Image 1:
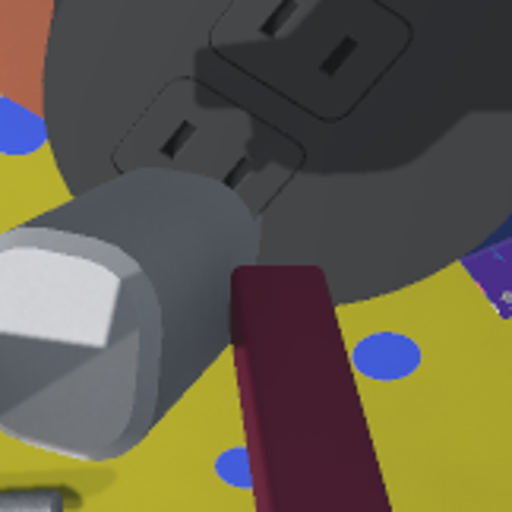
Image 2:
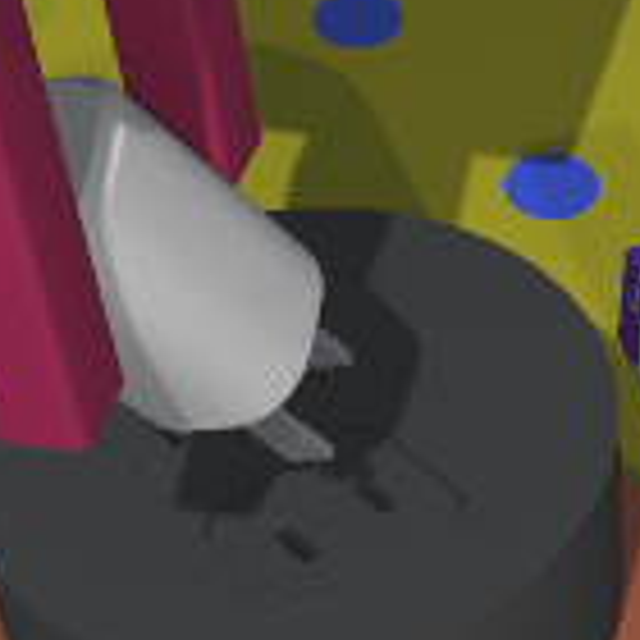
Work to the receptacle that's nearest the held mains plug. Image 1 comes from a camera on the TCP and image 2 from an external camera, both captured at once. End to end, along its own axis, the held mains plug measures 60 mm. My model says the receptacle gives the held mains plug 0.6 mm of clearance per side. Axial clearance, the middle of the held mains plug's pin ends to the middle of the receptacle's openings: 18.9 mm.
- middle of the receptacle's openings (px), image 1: (208, 157)
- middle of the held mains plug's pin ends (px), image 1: (218, 224)
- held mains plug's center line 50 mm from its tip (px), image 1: (90, 319)
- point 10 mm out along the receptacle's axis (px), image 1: (211, 190)
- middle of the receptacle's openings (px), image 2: (335, 515)
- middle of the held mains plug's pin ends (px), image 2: (323, 408)
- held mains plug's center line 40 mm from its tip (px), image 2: (129, 259)
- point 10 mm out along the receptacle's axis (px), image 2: (326, 461)
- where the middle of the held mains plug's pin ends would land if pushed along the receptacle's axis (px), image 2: (339, 512)
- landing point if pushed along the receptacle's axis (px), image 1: (212, 160)
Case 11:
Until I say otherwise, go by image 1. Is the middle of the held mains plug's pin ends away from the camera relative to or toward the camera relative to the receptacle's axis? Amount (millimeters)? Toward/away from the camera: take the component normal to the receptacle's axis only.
away, 0.5 mm
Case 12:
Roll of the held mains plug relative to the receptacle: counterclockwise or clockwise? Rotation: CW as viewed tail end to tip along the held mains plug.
counterclockwise
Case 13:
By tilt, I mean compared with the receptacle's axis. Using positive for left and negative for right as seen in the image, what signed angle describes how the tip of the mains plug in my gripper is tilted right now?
-19°
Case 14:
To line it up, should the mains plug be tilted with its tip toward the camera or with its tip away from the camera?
Tilt it 24° with its tip toward the camera.
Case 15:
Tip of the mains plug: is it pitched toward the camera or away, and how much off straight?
Away, 24°
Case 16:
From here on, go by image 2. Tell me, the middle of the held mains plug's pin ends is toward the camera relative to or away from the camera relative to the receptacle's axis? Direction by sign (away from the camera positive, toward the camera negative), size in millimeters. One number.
0.4
